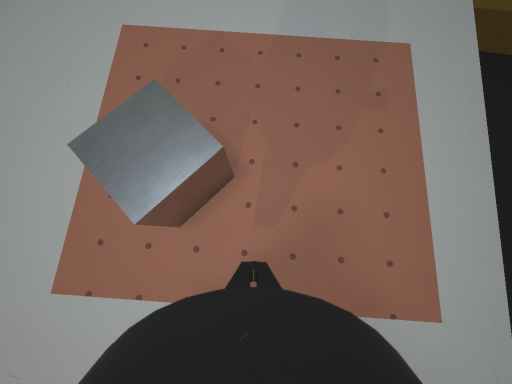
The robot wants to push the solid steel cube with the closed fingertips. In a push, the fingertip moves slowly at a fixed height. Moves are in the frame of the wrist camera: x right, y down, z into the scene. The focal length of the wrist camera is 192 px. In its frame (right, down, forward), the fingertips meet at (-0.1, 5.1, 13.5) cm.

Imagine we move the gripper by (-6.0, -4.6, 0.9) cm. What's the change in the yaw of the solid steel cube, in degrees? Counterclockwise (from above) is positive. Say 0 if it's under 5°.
-20
